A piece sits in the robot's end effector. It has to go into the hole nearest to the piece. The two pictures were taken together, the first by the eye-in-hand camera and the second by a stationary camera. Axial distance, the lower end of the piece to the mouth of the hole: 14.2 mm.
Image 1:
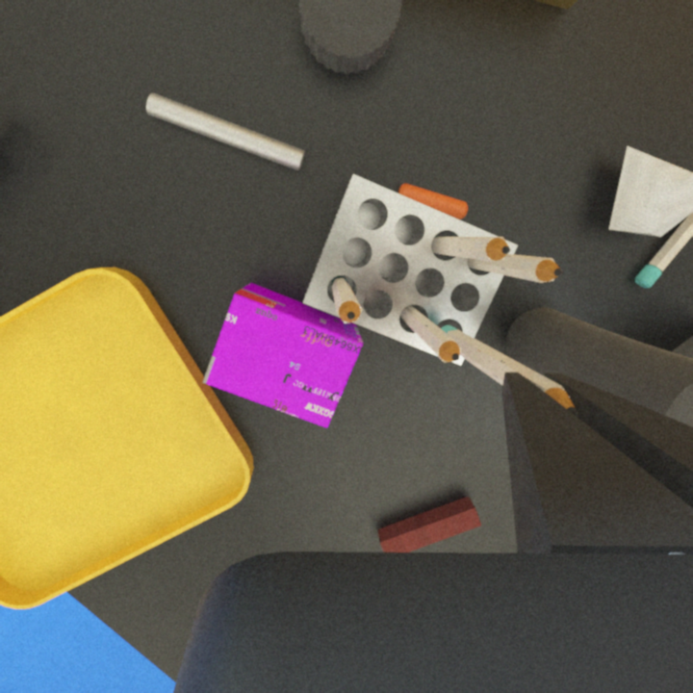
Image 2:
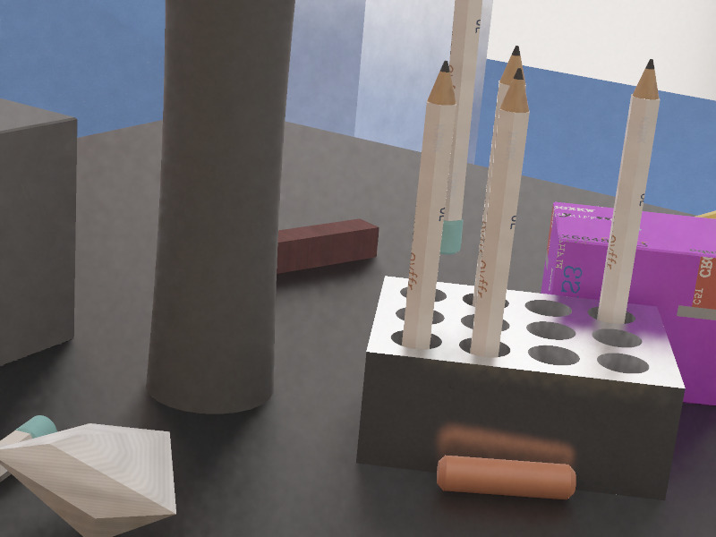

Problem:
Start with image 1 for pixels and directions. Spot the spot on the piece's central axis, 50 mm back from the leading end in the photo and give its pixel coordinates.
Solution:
[487, 360]
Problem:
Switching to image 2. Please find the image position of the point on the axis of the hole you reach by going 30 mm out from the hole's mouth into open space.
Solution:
[433, 196]
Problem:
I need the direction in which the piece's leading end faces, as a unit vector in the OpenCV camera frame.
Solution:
[-0.06, 0.93, 0.35]
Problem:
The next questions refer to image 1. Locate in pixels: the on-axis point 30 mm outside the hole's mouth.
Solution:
[467, 347]
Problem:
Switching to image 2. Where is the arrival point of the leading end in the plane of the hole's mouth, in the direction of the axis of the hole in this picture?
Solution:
[440, 296]
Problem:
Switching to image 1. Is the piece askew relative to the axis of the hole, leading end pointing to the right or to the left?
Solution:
Left
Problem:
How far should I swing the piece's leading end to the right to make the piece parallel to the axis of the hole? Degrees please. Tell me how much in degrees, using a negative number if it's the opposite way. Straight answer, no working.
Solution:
2
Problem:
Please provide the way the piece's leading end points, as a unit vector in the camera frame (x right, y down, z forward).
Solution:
[-0.06, -0.20, 0.98]
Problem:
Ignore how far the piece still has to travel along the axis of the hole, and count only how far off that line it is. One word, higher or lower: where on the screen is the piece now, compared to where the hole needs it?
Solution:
higher
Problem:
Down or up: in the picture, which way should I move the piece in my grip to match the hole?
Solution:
down
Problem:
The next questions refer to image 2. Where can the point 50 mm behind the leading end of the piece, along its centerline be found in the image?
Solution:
[461, 82]
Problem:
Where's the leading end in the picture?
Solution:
[445, 250]
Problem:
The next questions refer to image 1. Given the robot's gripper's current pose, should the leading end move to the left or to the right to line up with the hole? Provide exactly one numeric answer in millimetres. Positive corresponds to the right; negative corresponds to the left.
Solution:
5
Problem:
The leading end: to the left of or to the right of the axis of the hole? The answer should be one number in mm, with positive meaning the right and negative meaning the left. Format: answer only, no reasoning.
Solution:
-5
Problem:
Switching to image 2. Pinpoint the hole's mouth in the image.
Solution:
[423, 294]
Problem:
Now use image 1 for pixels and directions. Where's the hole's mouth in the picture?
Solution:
[448, 333]
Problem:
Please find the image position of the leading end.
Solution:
[446, 334]
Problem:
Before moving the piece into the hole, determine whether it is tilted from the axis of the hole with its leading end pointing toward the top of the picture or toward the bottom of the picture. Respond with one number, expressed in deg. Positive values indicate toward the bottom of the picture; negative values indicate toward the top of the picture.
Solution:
1
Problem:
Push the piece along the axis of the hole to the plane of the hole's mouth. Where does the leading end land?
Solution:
[439, 328]
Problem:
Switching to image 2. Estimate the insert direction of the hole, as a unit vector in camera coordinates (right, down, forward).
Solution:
[-0.08, 0.94, 0.32]
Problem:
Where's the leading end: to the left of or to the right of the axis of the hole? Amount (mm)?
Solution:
Right, 5 mm
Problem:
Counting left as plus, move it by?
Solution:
5 mm
